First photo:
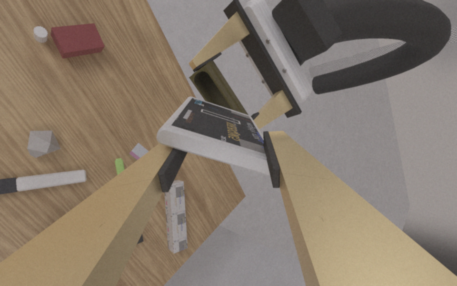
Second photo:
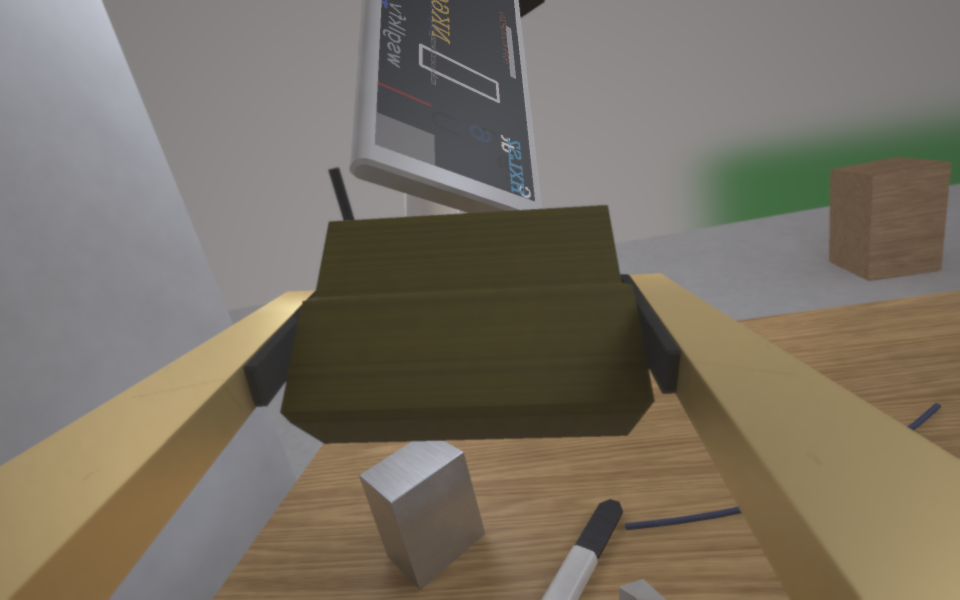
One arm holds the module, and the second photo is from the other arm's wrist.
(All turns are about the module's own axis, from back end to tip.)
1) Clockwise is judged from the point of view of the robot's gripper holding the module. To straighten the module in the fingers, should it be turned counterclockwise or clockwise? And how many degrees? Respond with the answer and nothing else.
counterclockwise, 23°

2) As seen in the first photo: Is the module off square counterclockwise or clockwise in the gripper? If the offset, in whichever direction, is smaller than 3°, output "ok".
clockwise

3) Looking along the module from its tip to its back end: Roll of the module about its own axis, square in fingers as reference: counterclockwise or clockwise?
counterclockwise
